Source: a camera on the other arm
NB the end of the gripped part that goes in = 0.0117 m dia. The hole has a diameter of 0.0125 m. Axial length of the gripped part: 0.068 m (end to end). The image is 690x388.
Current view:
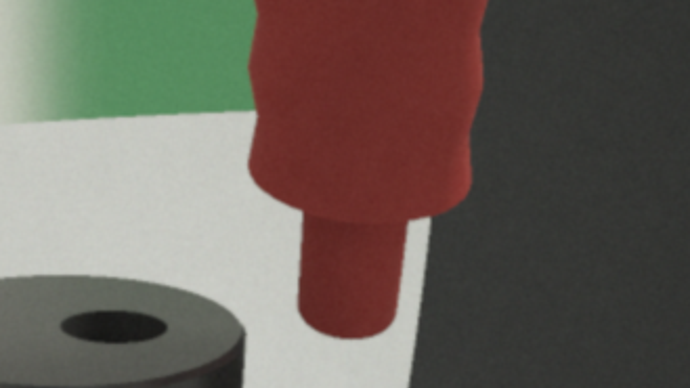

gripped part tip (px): (346, 310)
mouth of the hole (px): (113, 326)
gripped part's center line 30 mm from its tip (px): (365, 62)
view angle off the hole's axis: 71.9°
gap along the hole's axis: 3 mm
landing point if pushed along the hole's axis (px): (344, 335)
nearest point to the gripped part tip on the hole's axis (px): (114, 301)
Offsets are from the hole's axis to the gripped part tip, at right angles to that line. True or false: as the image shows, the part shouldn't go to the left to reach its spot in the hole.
False
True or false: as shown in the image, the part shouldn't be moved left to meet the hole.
False
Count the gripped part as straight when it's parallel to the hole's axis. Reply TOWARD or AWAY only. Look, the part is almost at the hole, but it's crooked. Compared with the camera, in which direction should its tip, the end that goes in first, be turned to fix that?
TOWARD
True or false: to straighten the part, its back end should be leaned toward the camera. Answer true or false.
false
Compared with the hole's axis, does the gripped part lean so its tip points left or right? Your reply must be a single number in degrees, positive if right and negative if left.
1.4
